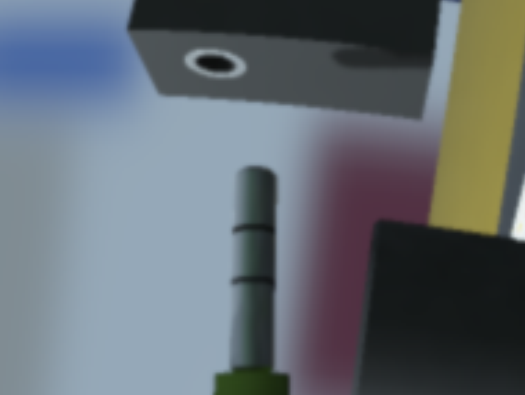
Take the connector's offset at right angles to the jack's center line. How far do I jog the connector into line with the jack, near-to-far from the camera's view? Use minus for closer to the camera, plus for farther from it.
+3.4 mm

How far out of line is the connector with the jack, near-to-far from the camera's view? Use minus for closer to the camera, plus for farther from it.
-3.4 mm

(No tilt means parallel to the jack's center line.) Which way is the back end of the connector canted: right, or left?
It's canted right.

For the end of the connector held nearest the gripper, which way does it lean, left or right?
right

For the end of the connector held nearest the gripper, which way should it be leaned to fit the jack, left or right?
left

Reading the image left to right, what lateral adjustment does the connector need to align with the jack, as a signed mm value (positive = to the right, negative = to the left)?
-8.9 mm

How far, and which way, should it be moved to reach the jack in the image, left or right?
8.9 mm left

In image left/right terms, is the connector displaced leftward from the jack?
No
